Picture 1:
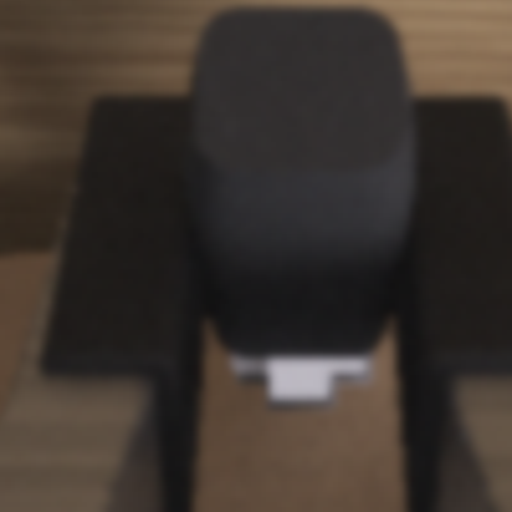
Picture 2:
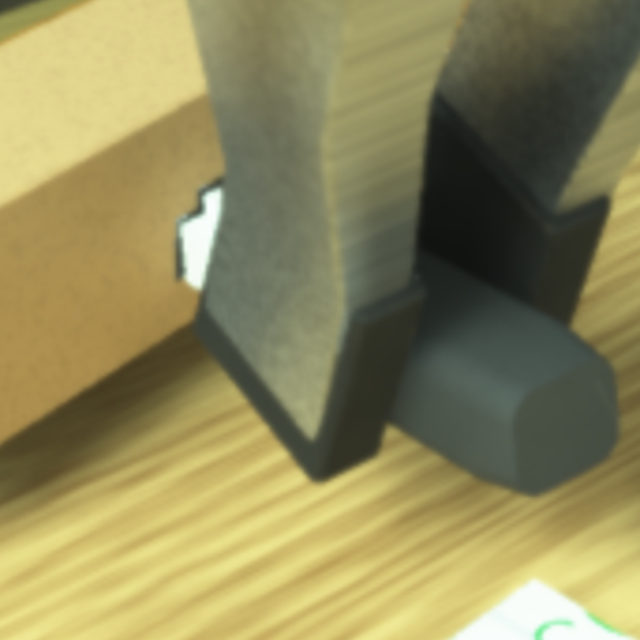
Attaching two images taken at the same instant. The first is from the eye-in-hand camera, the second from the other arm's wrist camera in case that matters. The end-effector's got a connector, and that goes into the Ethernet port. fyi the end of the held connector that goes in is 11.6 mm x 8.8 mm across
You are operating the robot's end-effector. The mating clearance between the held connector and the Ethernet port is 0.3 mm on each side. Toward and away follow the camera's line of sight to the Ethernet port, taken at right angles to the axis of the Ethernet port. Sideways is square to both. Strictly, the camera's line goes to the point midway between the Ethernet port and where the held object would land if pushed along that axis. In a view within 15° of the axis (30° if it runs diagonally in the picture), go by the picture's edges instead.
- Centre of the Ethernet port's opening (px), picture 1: (305, 341)
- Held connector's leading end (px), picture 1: (299, 334)
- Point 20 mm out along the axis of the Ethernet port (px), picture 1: (244, 236)
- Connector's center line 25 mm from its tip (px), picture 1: (299, 243)
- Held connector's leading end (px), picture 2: (227, 233)
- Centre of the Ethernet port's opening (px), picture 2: (213, 228)
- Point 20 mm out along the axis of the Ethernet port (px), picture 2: (362, 300)
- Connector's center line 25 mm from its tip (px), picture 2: (371, 316)
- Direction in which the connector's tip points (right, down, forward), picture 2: [-0.56, -0.16, 0.81]
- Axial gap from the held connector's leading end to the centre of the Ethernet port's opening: 2.1 mm
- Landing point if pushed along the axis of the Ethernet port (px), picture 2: (212, 226)
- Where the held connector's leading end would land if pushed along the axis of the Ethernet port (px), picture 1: (305, 344)
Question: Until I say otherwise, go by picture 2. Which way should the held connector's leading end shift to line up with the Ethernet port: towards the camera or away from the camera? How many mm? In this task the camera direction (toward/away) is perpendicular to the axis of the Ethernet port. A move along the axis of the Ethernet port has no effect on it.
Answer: 0.2 mm away
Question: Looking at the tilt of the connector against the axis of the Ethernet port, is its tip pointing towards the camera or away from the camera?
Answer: Away
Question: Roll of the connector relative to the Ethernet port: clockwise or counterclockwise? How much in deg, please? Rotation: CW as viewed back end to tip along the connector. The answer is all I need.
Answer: 3° counterclockwise
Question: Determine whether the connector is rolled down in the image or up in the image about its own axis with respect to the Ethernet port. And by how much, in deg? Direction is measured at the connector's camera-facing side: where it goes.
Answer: 3° down
